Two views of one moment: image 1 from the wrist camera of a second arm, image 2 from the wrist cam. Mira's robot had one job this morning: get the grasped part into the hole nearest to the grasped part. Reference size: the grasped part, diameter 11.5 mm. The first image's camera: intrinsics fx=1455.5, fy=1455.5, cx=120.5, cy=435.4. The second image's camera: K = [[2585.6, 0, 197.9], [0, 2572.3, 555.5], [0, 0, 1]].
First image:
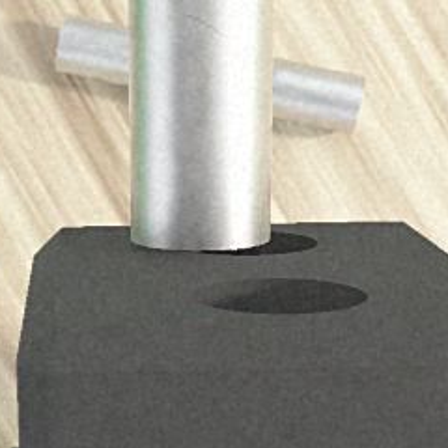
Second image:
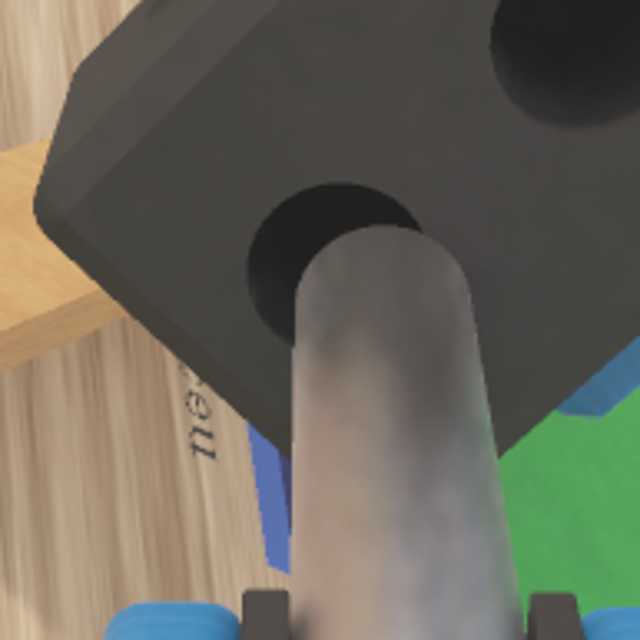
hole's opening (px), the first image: (244, 242)
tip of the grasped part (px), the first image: (200, 238)
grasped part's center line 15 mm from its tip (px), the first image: (200, 50)
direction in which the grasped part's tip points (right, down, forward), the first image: [0.01, 0.96, 0.30]
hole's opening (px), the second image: (339, 272)
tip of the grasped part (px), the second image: (382, 309)
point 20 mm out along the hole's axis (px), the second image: (342, 384)
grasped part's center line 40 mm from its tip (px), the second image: (402, 573)
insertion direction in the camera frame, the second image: [0.04, -0.43, 0.90]
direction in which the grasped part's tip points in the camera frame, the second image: [0.04, -0.43, 0.90]
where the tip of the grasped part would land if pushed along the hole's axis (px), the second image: (382, 307)
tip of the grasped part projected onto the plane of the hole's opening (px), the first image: (200, 244)
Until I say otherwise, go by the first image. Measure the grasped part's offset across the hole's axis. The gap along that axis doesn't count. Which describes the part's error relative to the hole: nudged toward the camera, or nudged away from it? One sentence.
It's nudged toward the camera.
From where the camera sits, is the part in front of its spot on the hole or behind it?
in front
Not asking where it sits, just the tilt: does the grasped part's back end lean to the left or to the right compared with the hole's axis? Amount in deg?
0°
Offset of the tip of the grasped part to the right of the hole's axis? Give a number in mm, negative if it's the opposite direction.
-4
